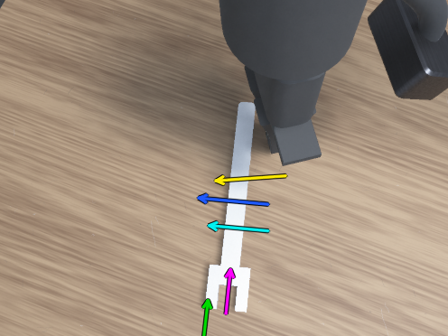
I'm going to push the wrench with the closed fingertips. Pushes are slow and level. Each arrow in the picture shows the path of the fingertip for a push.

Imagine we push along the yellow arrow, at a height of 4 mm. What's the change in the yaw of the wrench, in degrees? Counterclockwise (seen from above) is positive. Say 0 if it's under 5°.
21
